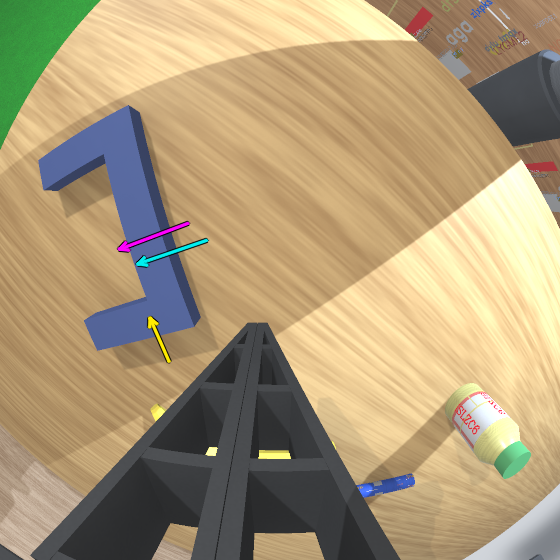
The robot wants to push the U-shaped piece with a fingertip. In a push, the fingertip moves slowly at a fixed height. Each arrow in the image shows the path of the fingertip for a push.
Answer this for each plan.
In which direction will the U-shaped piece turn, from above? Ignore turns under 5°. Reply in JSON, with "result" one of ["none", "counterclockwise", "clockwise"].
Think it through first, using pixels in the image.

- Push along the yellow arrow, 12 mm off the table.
Center of mass: [120, 228]
Path: [169, 361] to [150, 318]
The line of the push goes through the center of mass.
That leaves almost no lever to turn it.
Answer: {"result": "none"}
